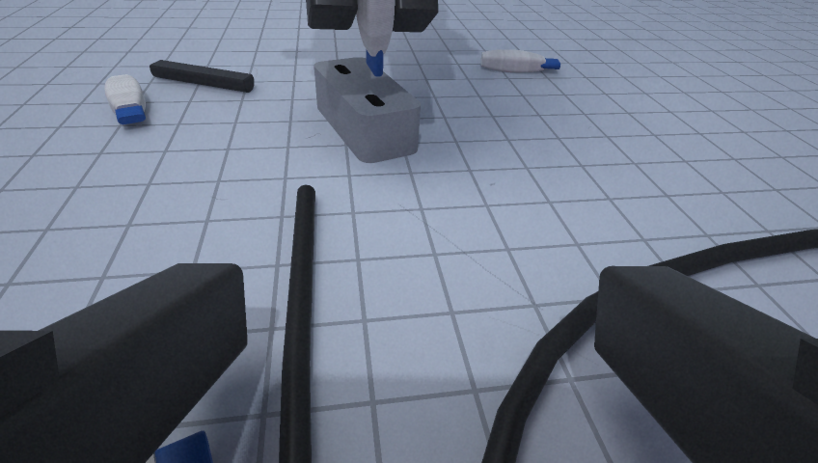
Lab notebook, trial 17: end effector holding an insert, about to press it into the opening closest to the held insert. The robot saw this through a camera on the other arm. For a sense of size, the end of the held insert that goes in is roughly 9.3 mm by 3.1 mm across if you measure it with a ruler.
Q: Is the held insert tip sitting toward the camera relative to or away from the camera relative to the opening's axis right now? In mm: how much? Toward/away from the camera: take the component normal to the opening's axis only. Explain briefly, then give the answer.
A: Bottom at (374, 68), opening at (374, 100)
Gap along the axis ≈ 11.0 mm
Pushed straight in, it lands at (374, 100)
Its miss has a component of 0.3 px away from the camera
Scale that way ≈ 1.19 px/mm
Offset = 0.3 / 1.19 = 0.3 mm
=> 0.3 mm away
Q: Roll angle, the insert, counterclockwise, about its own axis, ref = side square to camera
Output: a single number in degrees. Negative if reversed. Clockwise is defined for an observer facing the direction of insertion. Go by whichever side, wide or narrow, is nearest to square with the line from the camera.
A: 24
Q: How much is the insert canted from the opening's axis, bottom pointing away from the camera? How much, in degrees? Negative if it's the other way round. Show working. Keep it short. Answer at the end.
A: If it were straight, the insert would be seen about 70° from end-on
It's seen about 52° from end-on
Its upper end leans 70 - 52 = 18° toward the camera, so its bottom points away from the camera
=> 18
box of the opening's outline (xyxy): [364, 94, 384, 106]
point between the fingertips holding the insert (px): (372, 21)
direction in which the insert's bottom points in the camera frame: [-0.06, 0.54, 0.84]
